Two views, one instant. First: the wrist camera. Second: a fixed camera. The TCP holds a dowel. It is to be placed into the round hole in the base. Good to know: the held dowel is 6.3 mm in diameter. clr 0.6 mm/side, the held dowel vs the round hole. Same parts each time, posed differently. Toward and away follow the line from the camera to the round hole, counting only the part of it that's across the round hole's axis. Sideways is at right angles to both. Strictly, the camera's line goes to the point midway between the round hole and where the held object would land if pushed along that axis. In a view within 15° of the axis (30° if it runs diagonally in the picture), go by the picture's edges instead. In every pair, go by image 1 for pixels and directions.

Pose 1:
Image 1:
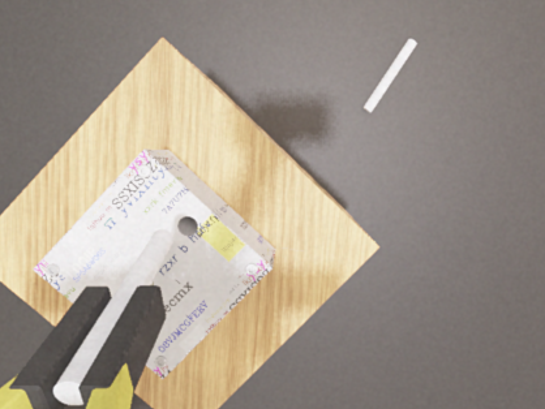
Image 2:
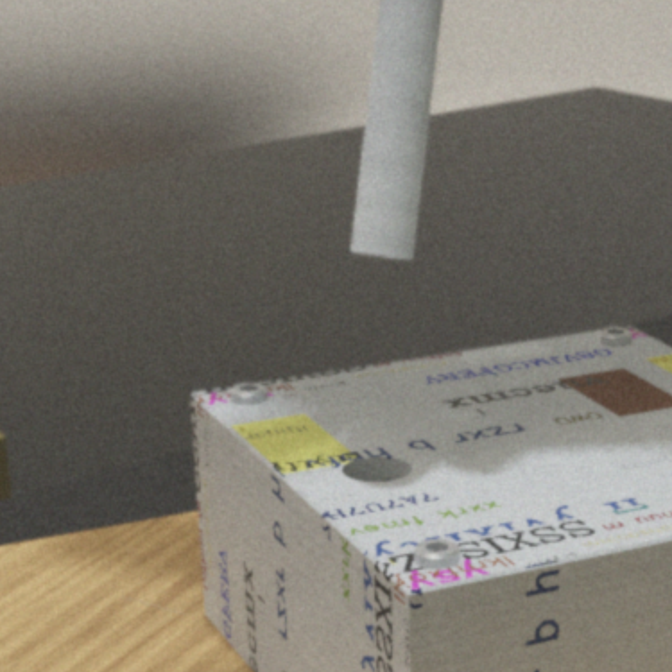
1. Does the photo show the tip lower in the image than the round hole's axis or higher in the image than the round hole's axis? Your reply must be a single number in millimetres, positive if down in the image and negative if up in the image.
-0.7
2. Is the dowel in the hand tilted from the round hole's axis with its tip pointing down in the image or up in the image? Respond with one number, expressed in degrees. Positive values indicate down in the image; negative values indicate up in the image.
-19.0
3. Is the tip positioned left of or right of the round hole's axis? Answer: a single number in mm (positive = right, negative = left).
-1.4
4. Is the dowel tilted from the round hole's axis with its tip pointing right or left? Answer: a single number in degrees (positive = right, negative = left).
1.1
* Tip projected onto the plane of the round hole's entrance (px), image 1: (184, 224)

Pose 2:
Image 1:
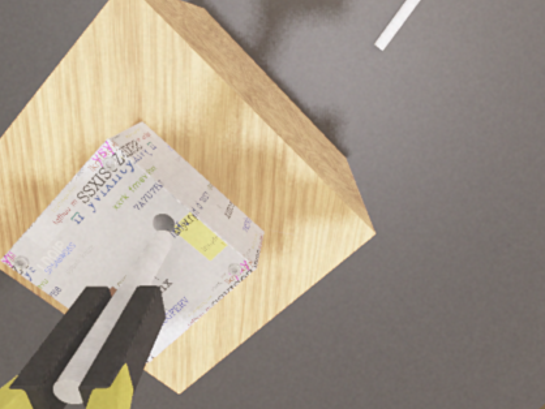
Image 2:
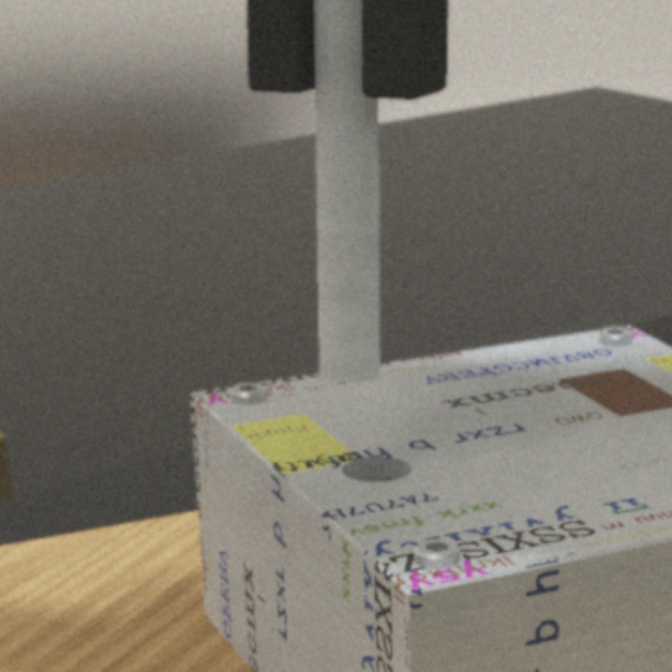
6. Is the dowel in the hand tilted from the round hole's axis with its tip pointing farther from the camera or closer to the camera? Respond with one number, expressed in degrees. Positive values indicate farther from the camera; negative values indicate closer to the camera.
-2.6
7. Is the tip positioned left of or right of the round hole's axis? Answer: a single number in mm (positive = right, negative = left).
2.7
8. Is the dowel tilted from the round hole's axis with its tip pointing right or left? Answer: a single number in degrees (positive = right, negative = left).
-2.3
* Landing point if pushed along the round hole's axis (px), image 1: (173, 225)
